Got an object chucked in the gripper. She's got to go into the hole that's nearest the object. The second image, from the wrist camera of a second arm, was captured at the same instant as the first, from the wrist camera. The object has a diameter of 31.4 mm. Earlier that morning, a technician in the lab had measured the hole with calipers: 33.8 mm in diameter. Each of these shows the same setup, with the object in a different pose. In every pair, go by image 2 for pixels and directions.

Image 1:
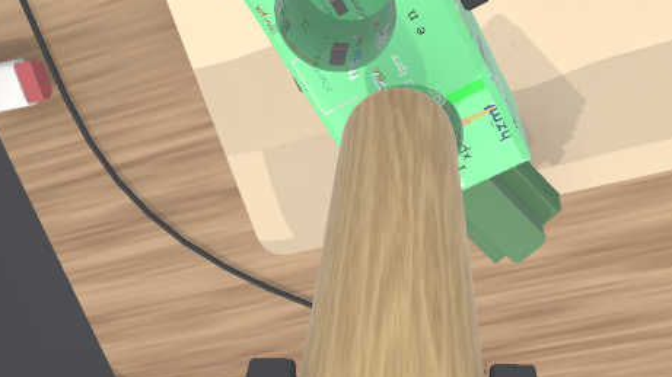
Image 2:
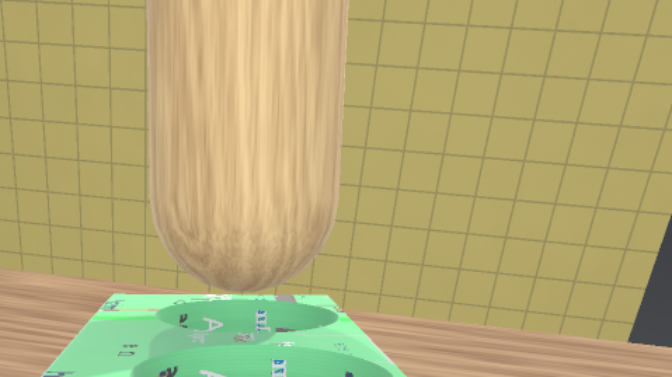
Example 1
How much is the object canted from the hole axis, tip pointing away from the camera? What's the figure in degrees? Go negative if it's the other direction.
0
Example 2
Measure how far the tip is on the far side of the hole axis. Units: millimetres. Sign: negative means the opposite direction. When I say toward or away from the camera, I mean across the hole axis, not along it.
-7.6

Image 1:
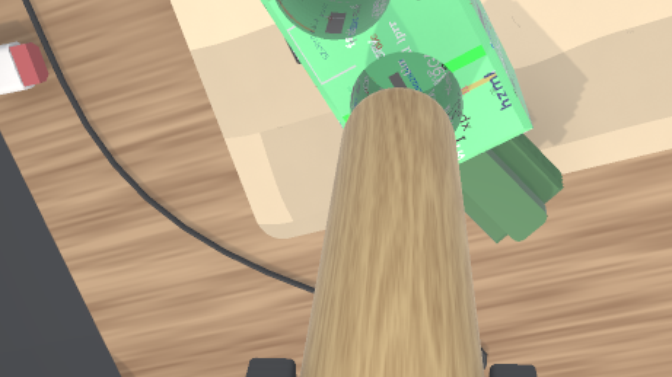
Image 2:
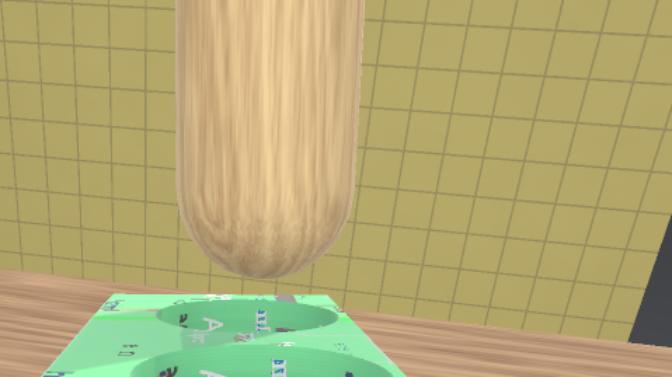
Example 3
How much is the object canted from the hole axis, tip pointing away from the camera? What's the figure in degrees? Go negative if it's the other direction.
0
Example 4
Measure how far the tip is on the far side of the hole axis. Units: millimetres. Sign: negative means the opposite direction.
0.9

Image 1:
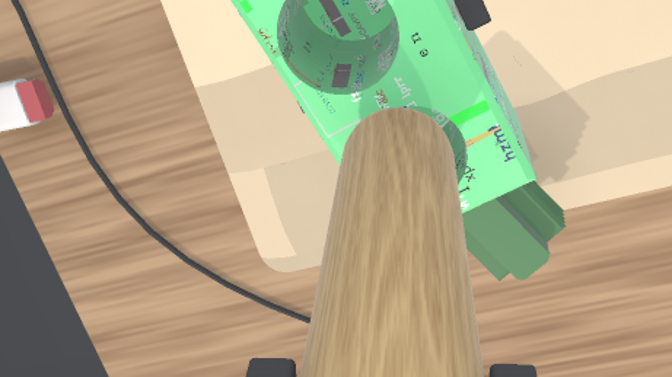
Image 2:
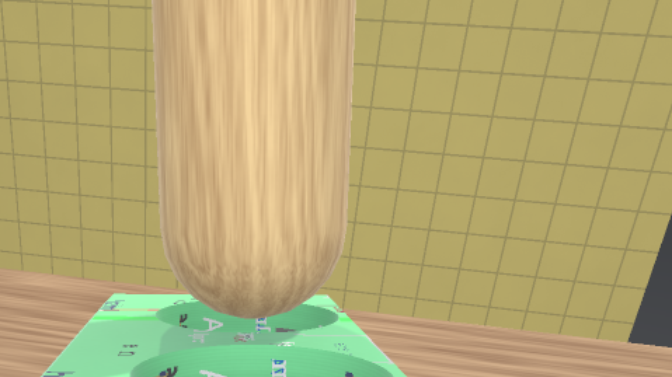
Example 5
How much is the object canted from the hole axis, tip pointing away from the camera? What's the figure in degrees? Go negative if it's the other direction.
2
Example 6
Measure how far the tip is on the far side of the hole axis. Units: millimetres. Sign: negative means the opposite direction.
-6.6

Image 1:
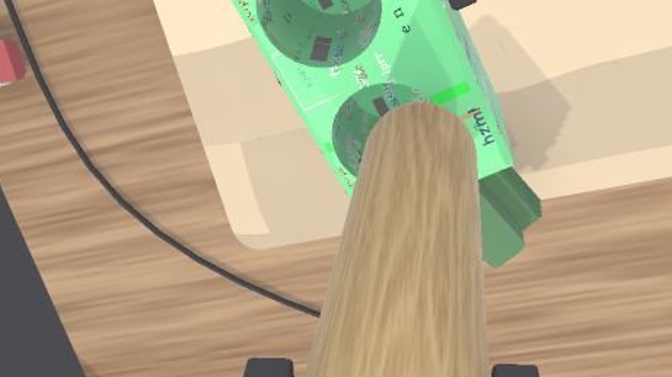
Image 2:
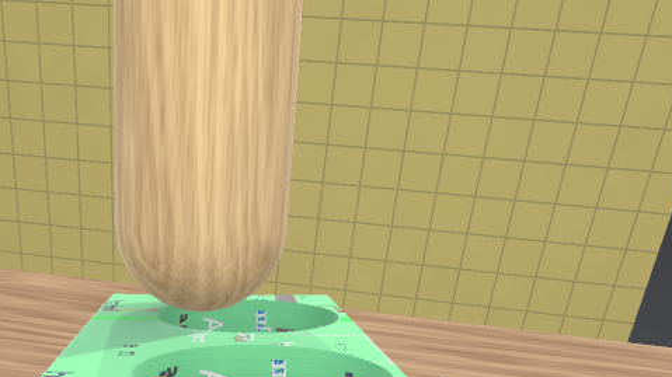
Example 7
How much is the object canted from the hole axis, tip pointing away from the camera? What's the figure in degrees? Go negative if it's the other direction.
4
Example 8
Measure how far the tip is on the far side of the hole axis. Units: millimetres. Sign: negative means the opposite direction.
4.1

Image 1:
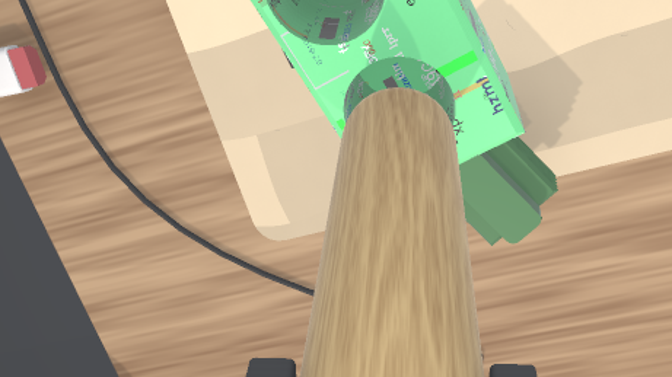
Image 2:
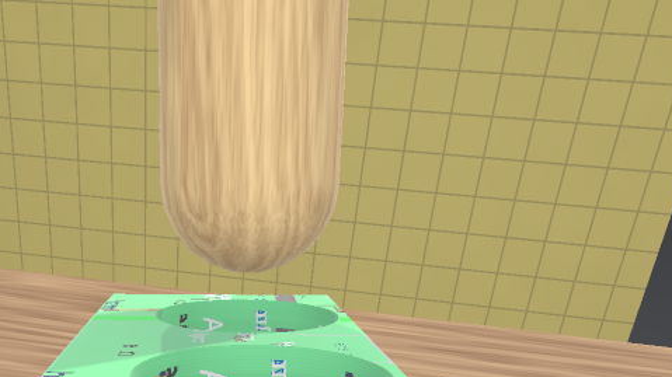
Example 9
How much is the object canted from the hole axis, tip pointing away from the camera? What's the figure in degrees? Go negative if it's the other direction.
0
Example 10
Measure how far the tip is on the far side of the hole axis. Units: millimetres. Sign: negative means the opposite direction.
0.0

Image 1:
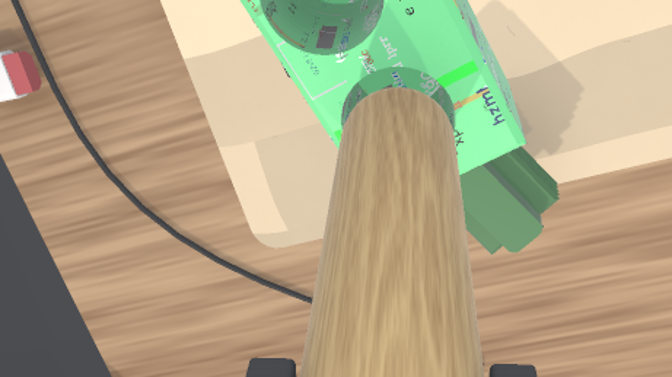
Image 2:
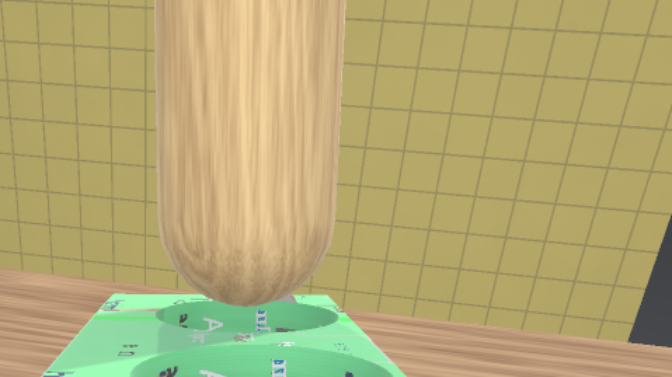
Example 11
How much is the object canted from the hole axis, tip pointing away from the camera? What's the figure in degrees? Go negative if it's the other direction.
0
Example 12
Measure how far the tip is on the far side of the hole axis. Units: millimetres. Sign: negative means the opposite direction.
-0.8
